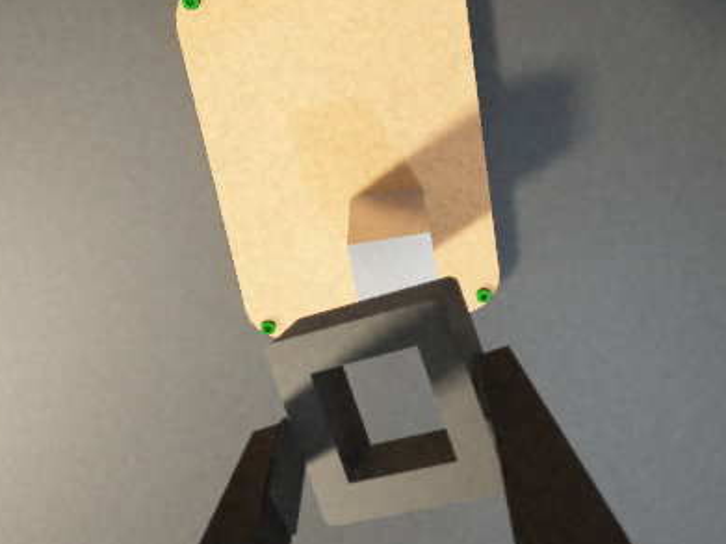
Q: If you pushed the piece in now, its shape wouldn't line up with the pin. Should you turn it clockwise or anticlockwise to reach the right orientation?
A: Turn it clockwise.
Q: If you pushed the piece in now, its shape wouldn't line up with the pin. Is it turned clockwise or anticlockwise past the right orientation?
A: It's turned anticlockwise past it.
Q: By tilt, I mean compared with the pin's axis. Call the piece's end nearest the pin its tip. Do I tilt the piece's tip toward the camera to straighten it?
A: Yes.
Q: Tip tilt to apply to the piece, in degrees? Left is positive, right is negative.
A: +16°
